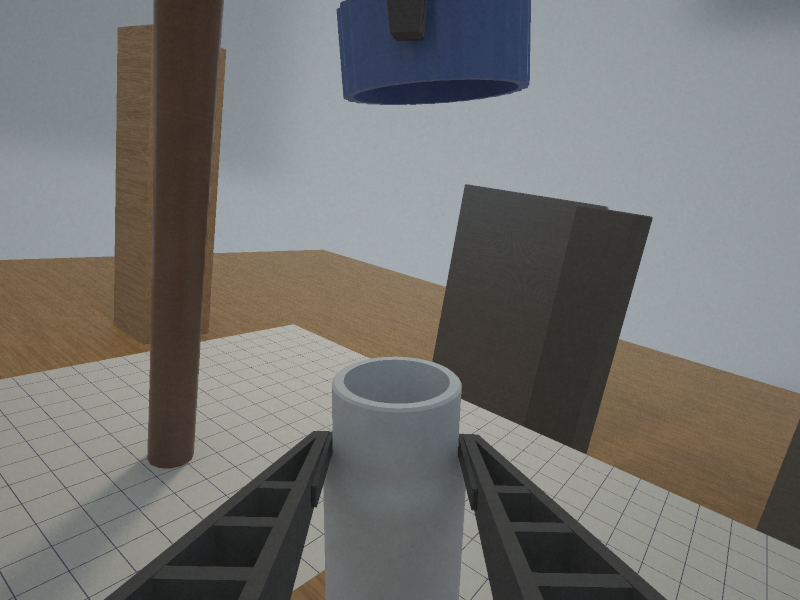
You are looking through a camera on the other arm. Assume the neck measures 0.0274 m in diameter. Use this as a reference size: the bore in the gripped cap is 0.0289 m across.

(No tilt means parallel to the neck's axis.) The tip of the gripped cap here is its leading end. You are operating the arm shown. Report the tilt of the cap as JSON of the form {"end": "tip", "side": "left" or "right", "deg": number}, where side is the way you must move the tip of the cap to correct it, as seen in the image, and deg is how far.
{"end": "tip", "side": "left", "deg": 4}

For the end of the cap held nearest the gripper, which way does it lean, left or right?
left

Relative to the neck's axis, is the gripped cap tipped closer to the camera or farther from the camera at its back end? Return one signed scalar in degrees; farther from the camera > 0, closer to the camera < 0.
-1

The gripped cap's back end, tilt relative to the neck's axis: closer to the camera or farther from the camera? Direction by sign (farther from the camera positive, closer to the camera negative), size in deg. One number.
-1

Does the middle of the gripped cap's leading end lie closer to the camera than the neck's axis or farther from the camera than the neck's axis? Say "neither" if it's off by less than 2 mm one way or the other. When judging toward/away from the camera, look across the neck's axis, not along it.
Closer

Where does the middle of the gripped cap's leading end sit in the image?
(434, 93)

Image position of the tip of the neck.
(396, 379)

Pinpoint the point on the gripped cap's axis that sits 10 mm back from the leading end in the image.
(432, 30)

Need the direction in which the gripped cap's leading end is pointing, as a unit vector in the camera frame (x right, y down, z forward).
[0.05, 0.96, 0.27]

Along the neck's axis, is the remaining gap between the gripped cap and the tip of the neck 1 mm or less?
No

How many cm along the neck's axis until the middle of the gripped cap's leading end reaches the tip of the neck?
5.6 cm

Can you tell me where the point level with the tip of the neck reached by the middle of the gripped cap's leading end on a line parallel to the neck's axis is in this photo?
(424, 385)

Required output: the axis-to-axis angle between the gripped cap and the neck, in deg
4 degrees
